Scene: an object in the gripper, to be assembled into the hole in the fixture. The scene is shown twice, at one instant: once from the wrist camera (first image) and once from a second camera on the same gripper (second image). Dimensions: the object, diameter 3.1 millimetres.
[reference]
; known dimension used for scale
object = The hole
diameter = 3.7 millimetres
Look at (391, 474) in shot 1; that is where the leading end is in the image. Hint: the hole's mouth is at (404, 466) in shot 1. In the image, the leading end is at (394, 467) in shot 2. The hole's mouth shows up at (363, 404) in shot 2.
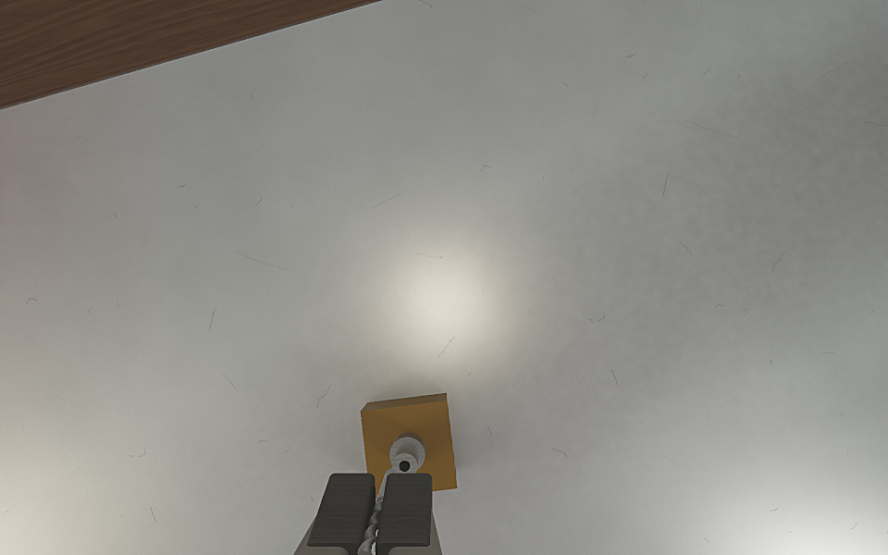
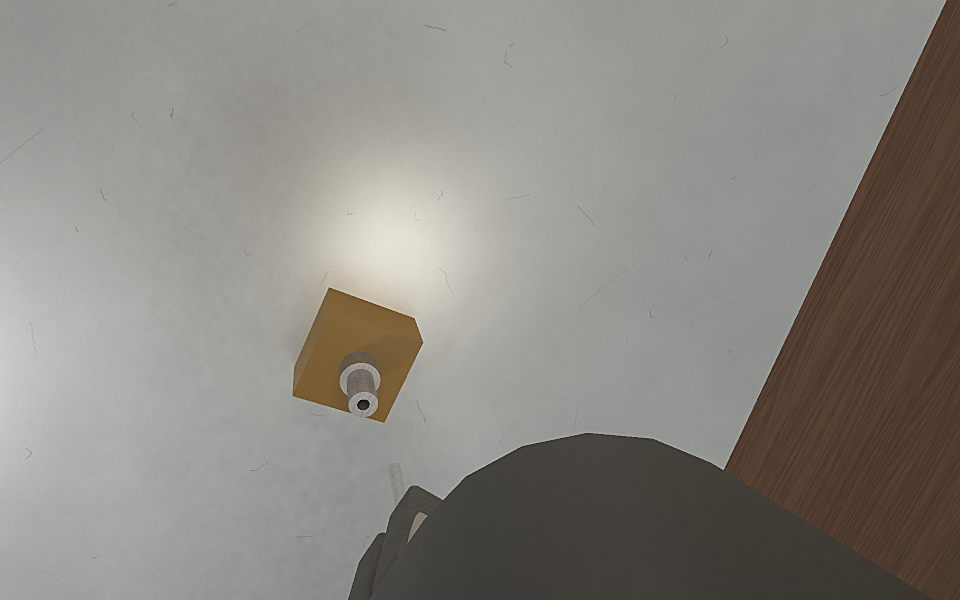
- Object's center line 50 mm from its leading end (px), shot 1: (368, 546)
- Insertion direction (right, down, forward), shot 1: [0.00, 0.05, 1.00]
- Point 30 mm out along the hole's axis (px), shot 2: (371, 466)
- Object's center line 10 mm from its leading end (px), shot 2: (399, 492)
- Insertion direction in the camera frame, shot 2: [-0.23, -0.36, 0.90]
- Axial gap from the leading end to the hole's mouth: 29.7 mm
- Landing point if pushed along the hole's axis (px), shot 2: (383, 407)
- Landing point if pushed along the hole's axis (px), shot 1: (399, 448)

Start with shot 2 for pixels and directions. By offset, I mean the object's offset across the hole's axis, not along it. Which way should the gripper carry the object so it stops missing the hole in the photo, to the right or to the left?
It should carry it to the left.

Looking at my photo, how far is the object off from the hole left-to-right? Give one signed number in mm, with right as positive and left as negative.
+5.4 mm

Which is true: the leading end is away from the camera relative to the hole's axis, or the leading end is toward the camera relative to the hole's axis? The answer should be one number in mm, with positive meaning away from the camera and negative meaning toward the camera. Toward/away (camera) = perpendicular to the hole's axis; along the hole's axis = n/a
2.0

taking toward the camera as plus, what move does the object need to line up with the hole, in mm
+2.0 mm

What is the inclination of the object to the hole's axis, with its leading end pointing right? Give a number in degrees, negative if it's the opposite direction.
0
